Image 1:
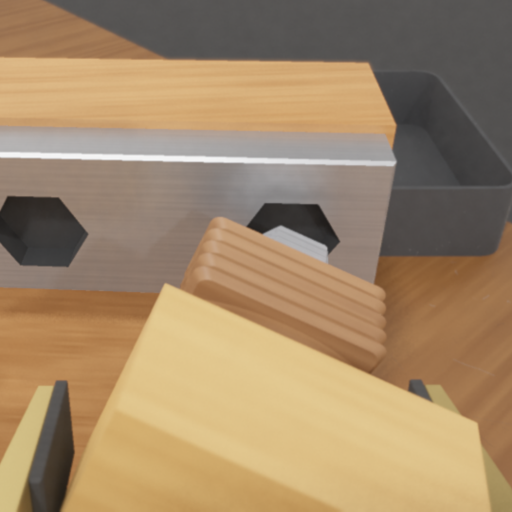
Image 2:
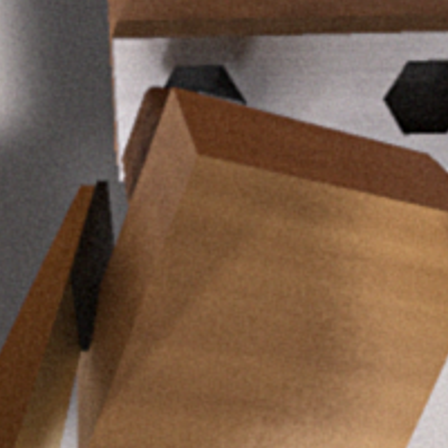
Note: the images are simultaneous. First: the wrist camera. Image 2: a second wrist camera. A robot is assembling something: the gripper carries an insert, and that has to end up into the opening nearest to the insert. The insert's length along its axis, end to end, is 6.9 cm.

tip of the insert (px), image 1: (285, 263)
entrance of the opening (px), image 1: (288, 240)
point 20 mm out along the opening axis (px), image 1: (294, 296)
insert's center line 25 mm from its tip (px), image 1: (271, 344)
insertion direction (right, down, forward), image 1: [0.06, -0.53, 0.85]
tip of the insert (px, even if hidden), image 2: (207, 130)
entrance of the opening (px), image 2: (200, 104)
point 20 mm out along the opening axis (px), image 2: (201, 140)
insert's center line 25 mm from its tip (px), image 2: (230, 183)
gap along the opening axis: 11.4 mm
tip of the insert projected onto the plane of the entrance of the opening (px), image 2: (206, 110)
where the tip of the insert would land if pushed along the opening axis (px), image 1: (282, 233)

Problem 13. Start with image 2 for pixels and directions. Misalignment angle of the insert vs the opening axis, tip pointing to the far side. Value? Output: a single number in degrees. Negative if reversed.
0.3

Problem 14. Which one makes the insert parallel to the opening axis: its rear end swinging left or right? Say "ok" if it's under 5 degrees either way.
left

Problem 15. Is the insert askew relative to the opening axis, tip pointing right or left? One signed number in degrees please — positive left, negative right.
10.0

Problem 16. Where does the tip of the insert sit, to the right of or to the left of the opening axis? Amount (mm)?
1.6 mm right

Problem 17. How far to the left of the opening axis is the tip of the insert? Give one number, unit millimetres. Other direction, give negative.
-1.6

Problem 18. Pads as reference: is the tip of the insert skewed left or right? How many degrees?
13.2 degrees left

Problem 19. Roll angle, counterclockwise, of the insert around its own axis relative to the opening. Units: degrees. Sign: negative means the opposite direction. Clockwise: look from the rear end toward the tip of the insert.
-20.8

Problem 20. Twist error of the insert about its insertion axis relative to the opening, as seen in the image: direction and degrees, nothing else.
clockwise 20.8°

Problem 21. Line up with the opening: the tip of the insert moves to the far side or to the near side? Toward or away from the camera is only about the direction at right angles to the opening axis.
near side

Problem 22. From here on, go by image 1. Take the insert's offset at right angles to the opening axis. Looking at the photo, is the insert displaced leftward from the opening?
Yes

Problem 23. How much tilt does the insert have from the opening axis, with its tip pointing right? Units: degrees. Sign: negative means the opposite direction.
10.0
